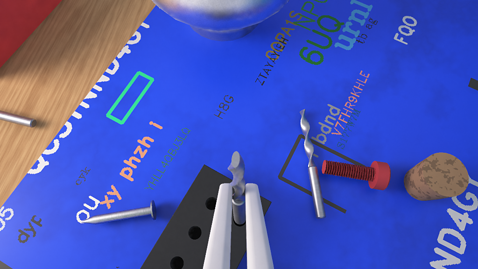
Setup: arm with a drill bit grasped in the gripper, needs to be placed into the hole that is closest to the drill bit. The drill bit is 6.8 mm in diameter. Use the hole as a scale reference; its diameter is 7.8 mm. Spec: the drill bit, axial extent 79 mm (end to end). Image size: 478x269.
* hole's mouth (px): [239, 219]
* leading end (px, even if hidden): [240, 218]
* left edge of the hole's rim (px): [233, 219]
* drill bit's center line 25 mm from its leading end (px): [239, 204]
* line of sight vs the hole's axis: 6°
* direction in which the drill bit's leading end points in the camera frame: [0.03, 0.50, 0.87]

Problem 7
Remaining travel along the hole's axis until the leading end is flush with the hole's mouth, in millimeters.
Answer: Can't tell exactly when looking along the axis: roughly 1 to 23 mm. A look from the side would settle it.
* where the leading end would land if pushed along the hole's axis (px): [239, 220]

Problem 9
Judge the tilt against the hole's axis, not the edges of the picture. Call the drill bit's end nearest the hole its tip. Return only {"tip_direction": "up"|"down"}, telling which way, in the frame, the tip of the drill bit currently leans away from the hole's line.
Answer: {"tip_direction": "down"}

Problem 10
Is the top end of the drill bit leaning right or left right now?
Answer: Left

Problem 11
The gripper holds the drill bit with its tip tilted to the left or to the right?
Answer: The tip is tilted to the right.

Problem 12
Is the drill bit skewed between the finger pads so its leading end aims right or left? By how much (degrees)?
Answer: right, 1°
